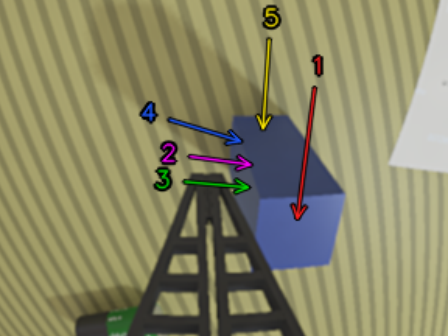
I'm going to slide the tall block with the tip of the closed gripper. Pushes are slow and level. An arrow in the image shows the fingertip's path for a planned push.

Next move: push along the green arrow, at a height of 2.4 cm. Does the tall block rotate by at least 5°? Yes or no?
Yes
